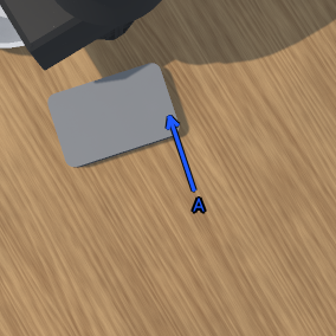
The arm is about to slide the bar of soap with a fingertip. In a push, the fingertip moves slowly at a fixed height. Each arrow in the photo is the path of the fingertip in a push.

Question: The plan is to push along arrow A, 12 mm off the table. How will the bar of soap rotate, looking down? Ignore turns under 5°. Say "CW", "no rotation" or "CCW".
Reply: CCW
